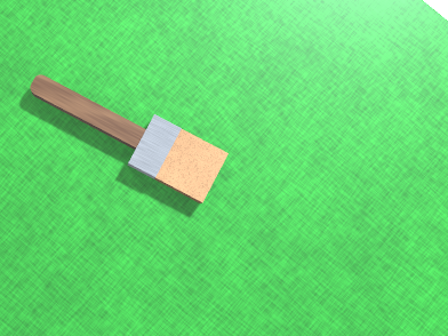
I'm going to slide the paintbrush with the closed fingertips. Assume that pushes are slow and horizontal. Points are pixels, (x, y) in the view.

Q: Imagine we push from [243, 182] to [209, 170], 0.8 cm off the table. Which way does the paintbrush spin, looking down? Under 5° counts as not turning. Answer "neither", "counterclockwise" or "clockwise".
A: neither
